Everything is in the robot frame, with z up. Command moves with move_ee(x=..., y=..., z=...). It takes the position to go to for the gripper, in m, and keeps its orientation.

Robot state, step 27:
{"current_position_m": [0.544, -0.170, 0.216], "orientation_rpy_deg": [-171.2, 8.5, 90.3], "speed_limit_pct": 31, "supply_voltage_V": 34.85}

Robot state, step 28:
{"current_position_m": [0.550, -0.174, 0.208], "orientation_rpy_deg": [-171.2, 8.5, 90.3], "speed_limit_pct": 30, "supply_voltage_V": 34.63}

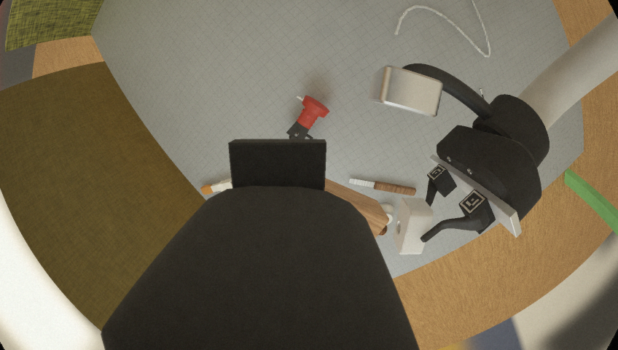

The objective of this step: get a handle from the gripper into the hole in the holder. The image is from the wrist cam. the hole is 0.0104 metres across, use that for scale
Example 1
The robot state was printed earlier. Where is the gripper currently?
[0.550, -0.174, 0.208]

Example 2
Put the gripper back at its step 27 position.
move_ee(x=0.544, y=-0.170, z=0.216)
